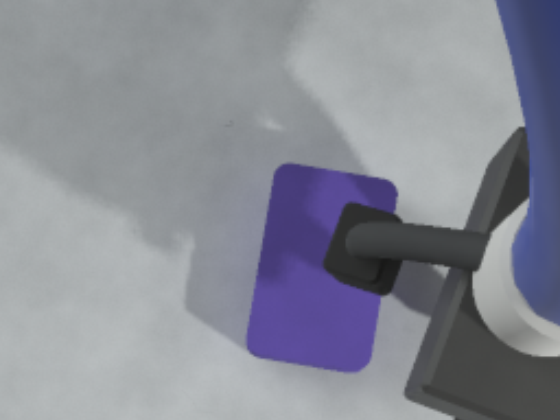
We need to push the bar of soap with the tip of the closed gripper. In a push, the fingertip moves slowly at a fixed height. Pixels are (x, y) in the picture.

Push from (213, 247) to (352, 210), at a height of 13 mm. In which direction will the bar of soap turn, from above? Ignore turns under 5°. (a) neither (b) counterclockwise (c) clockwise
c
